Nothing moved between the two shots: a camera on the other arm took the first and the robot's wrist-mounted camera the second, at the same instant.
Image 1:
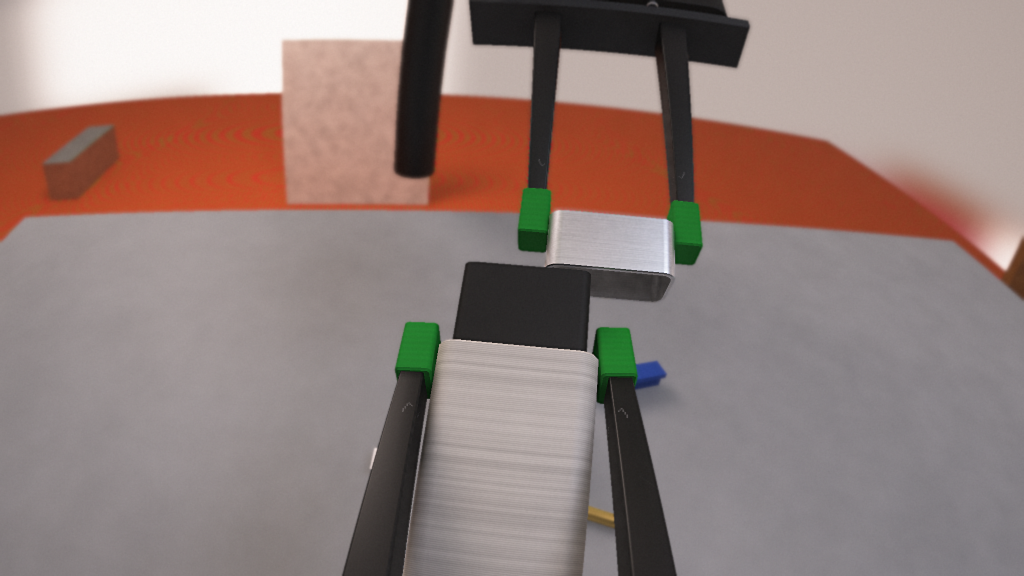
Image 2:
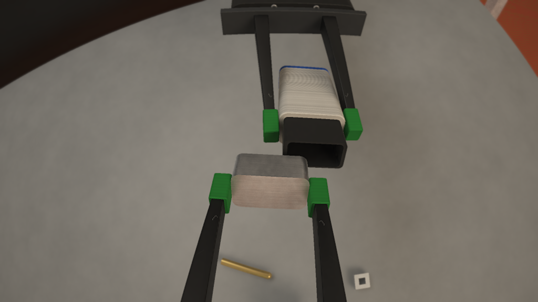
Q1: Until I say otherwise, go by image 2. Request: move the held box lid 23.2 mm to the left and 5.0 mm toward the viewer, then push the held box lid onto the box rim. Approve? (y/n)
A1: No. That move goes the wrong way. Swing the held box lid's rear end 3° away from the viewer, pivoting on its leading end. Shift the held box lid 23.2 mm to the right and 5.0 mm toward the viewer. Then guide it straight on.
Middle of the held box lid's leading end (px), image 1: (607, 285)
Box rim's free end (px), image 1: (527, 281)
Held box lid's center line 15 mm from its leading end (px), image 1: (609, 239)
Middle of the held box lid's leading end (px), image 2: (270, 170)
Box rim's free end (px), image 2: (314, 155)
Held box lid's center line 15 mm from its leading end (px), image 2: (269, 189)
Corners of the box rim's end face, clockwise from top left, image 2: (283, 140), (348, 143), (342, 168), (281, 166)
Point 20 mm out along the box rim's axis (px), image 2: (318, 181)
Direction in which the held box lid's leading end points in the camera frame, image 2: [0.03, -0.56, 0.83]
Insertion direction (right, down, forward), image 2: [0.03, -0.61, 0.79]
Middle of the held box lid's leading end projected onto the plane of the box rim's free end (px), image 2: (271, 164)
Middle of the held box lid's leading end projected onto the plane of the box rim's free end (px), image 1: (607, 300)
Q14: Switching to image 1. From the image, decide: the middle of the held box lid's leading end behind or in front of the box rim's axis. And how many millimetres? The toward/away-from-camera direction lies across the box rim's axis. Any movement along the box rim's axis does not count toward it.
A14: Behind, 8.1 mm
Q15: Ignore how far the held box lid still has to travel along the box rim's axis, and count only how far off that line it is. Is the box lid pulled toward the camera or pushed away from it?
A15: pushed
